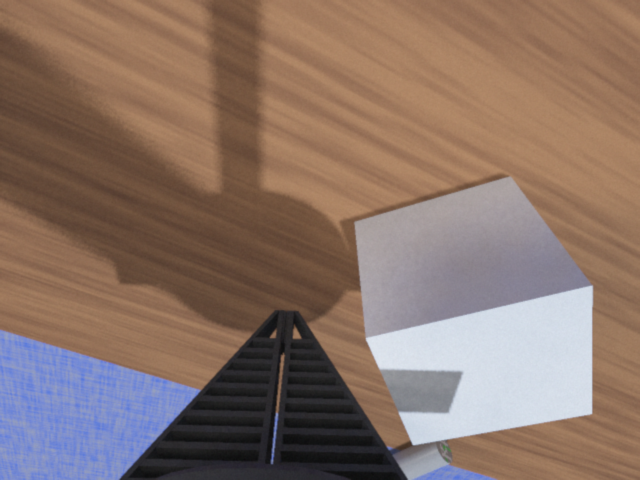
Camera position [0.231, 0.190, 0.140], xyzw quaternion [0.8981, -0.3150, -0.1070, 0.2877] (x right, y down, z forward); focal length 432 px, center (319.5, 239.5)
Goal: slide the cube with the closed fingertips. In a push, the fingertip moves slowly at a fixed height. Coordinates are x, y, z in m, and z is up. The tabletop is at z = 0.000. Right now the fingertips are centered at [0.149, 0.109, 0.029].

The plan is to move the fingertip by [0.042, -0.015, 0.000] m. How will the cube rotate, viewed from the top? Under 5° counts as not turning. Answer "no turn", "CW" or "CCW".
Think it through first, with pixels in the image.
The push goes from [286, 317] to [408, 288].
In the image, it goes mostly right.
The center of mass is at [462, 309].
The push's line passes above the center of mass.
Pushing right, above the center of mass, turns it clockwise.
Answer: CW
